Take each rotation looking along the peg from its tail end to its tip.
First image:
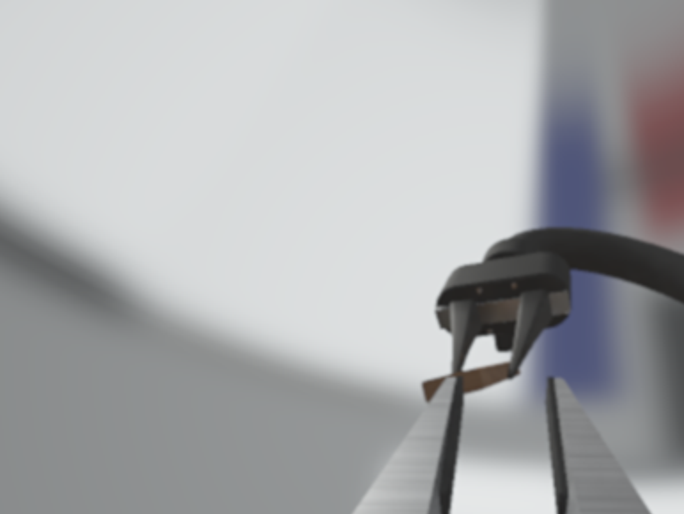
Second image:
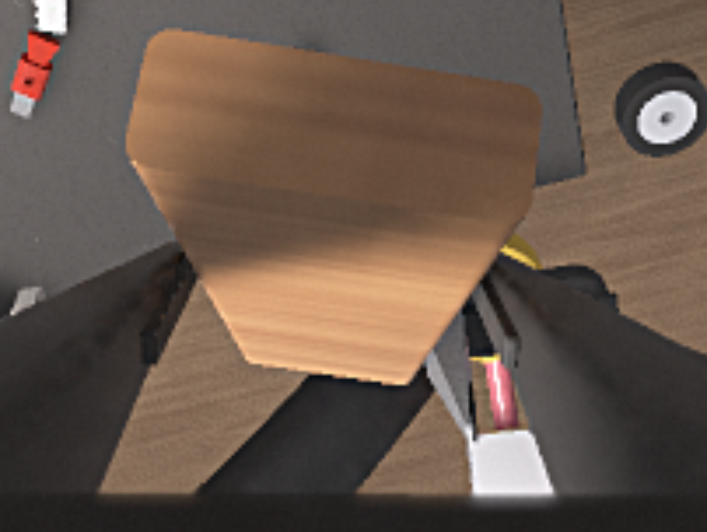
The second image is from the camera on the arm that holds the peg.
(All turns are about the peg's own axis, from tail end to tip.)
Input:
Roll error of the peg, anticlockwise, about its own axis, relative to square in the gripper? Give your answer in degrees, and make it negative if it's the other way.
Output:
-7.7
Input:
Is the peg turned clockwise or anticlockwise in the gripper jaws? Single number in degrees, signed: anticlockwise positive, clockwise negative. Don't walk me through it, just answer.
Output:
-7.7
